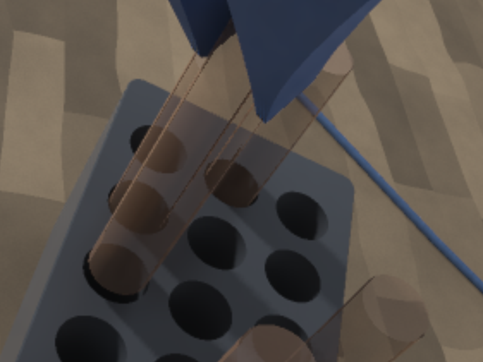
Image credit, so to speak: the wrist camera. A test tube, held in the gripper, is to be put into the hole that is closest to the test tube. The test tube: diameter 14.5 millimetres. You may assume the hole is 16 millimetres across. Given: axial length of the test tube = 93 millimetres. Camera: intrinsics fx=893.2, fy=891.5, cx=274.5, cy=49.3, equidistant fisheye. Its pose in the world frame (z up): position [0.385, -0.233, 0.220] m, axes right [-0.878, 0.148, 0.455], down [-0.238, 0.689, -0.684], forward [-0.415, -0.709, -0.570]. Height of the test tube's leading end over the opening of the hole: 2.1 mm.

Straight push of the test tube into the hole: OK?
Yes. It's lined up and straight, so guide it straight in.
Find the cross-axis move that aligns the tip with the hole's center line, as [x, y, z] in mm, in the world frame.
[-0.4, -0.3, 0.0]
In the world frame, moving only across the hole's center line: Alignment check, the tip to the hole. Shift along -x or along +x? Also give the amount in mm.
-x, 0.4 mm
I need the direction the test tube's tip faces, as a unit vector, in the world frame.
[0.00, 0.00, -1.00]
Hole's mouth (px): (116, 273)
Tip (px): (117, 269)
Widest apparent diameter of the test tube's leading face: 58 px
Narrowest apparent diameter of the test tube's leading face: 45 px
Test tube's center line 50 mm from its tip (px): (208, 130)
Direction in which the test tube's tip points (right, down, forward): [-0.46, 0.68, 0.57]
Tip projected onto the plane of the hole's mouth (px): (114, 273)
